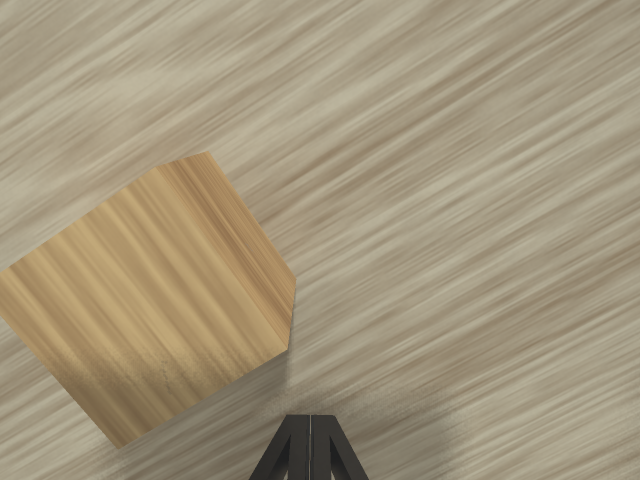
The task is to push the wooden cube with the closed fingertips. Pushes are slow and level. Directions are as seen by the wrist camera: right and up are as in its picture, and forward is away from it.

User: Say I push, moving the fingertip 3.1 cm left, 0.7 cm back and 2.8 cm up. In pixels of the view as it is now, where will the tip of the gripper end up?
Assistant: (147, 296)

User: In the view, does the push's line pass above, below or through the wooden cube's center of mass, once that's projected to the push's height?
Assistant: Below it

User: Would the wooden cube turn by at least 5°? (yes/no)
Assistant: yes
